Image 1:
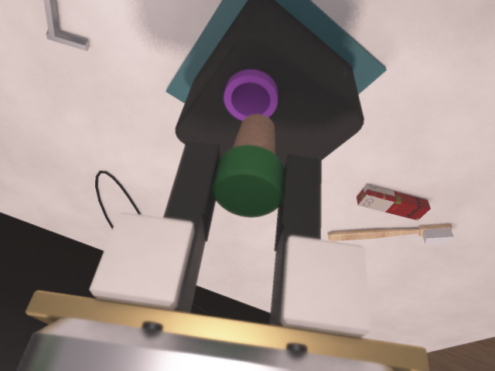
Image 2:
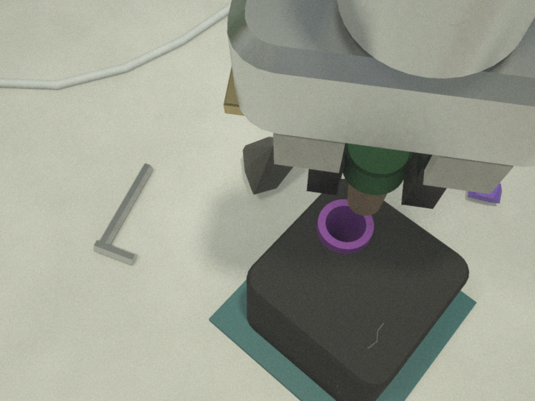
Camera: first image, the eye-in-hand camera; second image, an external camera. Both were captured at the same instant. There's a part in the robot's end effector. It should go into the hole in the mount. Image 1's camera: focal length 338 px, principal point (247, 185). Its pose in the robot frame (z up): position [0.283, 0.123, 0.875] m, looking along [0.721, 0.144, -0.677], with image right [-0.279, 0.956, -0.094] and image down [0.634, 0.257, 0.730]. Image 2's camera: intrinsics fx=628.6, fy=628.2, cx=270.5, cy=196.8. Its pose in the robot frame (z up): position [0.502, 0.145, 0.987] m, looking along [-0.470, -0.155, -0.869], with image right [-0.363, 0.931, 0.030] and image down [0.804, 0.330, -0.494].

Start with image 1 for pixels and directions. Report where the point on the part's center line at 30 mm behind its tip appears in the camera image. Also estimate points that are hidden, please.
(249, 179)

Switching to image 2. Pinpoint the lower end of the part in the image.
(364, 200)

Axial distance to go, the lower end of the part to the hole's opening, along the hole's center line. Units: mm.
20.7 mm

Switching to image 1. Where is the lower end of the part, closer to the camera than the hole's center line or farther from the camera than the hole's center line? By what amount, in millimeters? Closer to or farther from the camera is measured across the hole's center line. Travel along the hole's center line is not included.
closer, 0.8 mm

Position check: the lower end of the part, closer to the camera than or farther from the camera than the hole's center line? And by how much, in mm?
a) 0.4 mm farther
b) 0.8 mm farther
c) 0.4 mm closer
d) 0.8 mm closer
d

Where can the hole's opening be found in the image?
(250, 100)

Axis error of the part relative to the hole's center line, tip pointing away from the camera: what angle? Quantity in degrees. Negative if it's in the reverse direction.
0

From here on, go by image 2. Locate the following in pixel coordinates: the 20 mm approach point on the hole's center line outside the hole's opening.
(352, 201)

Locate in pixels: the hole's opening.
(345, 223)

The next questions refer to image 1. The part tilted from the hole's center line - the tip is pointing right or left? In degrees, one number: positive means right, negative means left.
1

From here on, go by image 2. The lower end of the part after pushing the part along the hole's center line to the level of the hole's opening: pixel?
(356, 223)

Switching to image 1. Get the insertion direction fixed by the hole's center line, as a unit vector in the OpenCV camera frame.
[0.09, -0.73, 0.68]

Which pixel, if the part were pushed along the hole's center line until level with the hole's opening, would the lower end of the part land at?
(261, 100)

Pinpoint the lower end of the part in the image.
(257, 128)

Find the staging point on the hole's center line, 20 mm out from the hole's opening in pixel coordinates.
(246, 127)
